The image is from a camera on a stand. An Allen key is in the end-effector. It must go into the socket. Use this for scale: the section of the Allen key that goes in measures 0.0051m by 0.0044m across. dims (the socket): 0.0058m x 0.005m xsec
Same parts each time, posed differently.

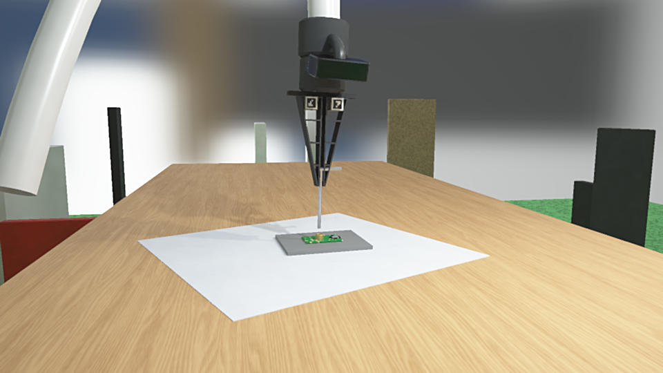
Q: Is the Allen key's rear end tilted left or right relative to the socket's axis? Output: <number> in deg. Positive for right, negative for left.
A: 2
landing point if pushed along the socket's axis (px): (319, 233)
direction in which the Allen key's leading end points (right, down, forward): [-0.04, 0.96, 0.26]

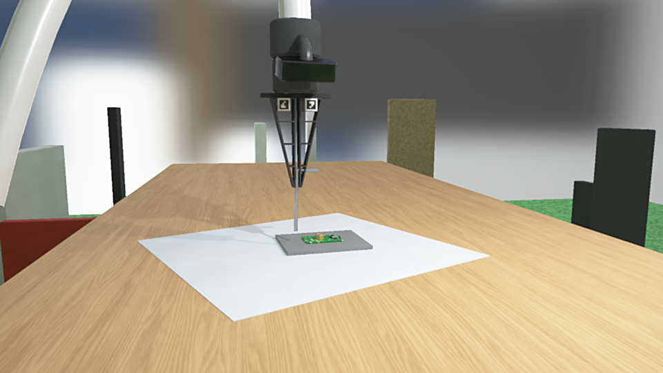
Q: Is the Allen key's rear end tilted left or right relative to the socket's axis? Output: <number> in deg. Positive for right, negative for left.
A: 2
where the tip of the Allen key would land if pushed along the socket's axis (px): (295, 235)
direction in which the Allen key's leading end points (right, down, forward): [-0.03, 1.00, 0.08]

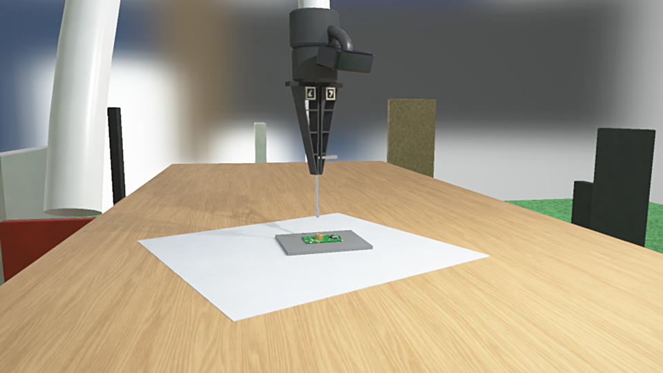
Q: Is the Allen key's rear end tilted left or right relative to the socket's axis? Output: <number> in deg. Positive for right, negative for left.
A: -1
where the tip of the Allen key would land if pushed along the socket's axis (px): (317, 231)
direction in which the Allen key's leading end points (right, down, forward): [0.01, 0.99, 0.15]

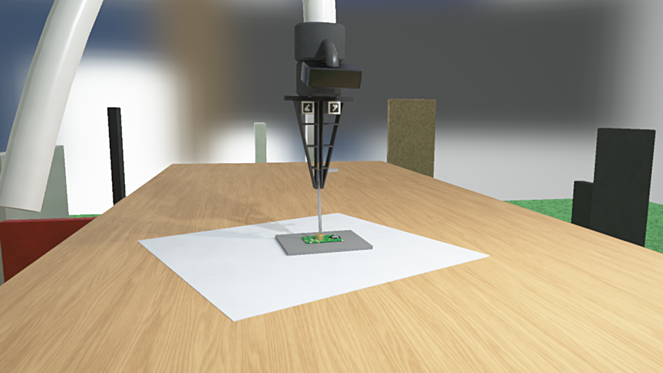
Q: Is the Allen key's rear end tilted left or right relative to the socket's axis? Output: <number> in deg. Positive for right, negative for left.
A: -2
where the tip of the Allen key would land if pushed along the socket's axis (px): (320, 233)
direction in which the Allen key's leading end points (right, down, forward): [0.04, 0.99, 0.10]

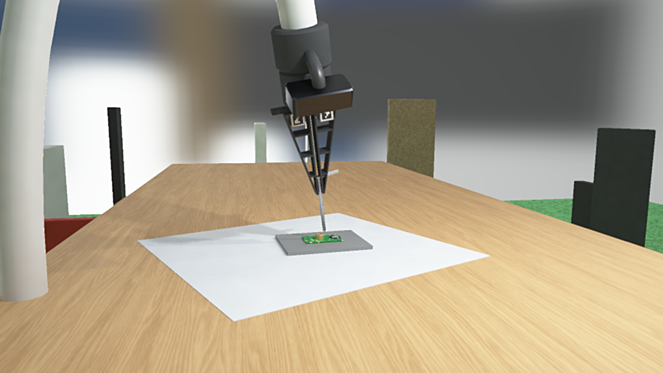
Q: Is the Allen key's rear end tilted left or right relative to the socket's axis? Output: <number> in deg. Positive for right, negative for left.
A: -6
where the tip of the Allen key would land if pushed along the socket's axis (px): (324, 233)
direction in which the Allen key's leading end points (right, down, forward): [0.09, 0.88, 0.47]

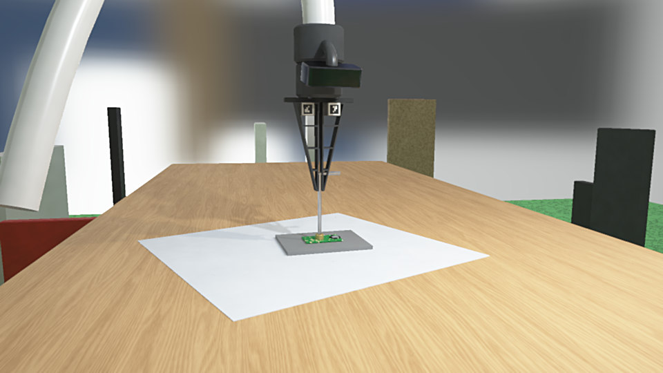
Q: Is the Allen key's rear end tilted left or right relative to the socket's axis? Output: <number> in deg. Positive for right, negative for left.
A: 0
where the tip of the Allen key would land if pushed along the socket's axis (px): (319, 233)
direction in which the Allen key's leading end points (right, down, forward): [0.00, 0.99, 0.14]

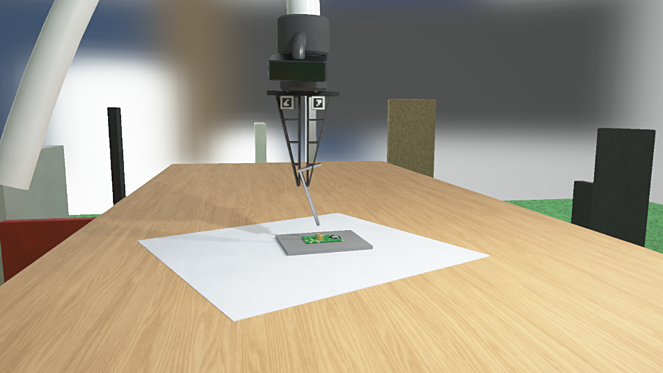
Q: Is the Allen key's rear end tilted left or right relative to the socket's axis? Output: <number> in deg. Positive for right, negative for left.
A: -17
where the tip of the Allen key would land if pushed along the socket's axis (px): (318, 233)
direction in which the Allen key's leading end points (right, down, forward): [0.28, 0.89, 0.35]

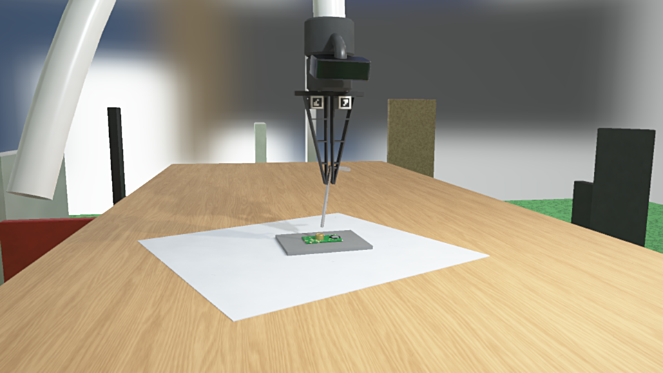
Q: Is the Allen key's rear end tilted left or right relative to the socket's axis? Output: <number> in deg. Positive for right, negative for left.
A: 8
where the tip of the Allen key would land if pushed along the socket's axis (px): (321, 233)
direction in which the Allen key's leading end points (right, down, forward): [-0.15, 0.98, 0.10]
